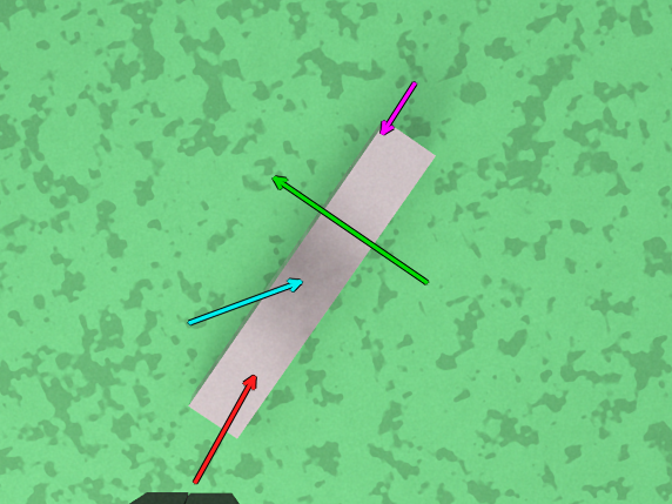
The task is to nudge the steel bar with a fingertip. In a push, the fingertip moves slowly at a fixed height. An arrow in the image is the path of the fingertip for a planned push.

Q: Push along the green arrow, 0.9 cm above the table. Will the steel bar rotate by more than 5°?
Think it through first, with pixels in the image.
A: The push goes from (426, 282) to (275, 178).
In the image, it goes mostly left.
The center of mass is at (308, 280).
The push's line passes above the center of mass.
Pushing left, above the center of mass, turns it counterclockwise.
Answer: Yes.
